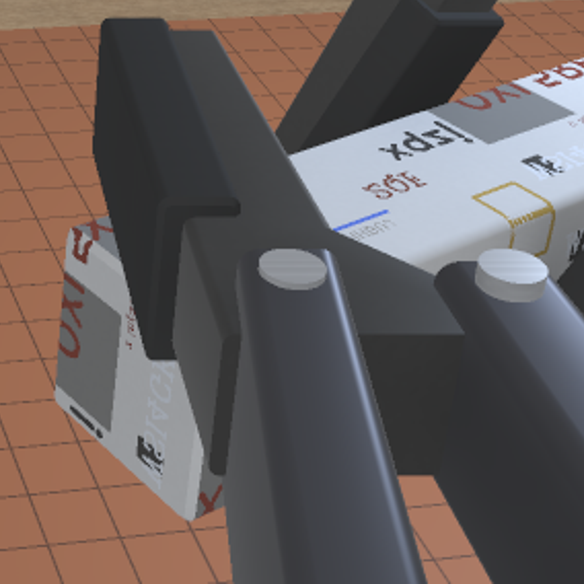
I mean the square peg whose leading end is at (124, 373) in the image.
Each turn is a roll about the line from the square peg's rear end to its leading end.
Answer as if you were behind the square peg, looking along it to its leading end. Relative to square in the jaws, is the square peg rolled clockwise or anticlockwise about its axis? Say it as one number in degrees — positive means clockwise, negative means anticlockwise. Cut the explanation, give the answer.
16.6
